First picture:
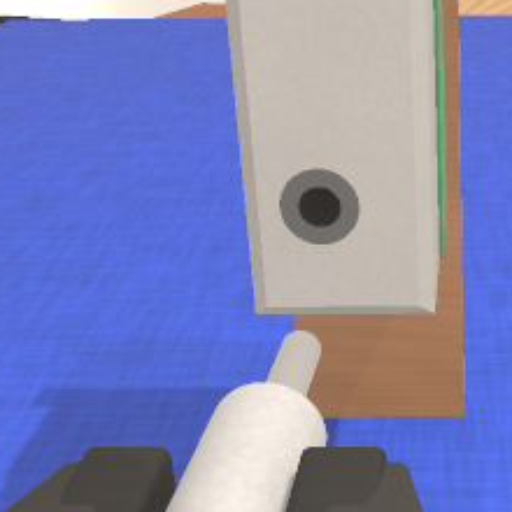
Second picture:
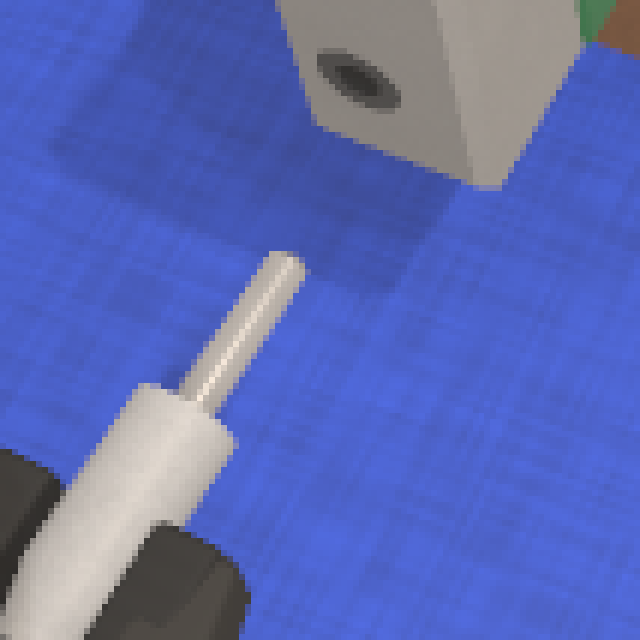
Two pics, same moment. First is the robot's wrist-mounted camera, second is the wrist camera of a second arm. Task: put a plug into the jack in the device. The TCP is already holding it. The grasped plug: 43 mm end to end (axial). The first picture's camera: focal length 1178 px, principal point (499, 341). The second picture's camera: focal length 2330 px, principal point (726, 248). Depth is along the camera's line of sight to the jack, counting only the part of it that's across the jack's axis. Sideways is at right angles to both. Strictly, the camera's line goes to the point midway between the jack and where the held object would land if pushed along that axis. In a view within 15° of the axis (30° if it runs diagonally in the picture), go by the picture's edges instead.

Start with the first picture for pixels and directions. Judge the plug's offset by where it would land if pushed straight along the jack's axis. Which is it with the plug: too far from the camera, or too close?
Too far from the camera, 9.3 mm.
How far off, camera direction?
9.3 mm too far from the camera.
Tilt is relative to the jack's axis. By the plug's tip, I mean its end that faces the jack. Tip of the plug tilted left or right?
Right
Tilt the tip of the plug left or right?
Left
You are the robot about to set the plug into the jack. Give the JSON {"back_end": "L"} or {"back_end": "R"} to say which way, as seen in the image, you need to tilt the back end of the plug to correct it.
{"back_end": "R"}
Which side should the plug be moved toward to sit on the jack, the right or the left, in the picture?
left
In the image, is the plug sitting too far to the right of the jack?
Yes
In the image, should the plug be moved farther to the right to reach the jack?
No
